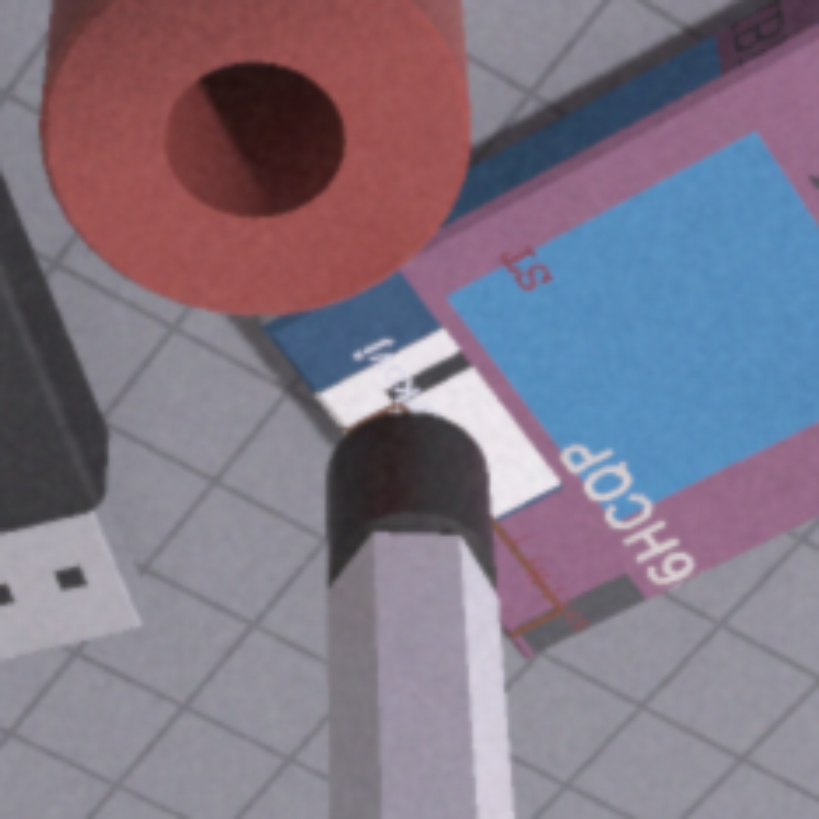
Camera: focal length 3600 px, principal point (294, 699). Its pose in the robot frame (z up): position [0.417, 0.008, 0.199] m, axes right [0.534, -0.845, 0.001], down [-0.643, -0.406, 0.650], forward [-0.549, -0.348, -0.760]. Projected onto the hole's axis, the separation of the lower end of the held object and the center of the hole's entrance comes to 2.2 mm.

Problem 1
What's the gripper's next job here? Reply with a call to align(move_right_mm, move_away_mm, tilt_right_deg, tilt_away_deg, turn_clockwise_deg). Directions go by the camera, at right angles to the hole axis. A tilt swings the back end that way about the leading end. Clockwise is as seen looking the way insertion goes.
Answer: align(-7.3, -18.1, 0, 2, 0)
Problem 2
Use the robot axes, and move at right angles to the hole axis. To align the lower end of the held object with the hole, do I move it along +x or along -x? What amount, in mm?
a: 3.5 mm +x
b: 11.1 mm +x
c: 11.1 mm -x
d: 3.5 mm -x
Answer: b
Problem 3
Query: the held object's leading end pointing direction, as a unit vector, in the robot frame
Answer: [-0.03, -0.02, -1.00]
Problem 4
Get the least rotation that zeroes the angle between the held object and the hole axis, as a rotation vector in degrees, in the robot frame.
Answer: [1, -2, 0]
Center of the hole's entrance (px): (255, 141)
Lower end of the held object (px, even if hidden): (406, 467)
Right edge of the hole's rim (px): (345, 139)
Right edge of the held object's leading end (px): (468, 466)
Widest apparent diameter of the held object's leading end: 123 px
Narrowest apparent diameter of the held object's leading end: 101 px
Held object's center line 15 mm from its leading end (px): (414, 646)
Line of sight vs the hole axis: 32 degrees
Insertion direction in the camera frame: [0.00, -0.65, 0.76]
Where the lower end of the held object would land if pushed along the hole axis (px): (405, 442)
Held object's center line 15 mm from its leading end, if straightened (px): (414, 656)
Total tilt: 2 degrees
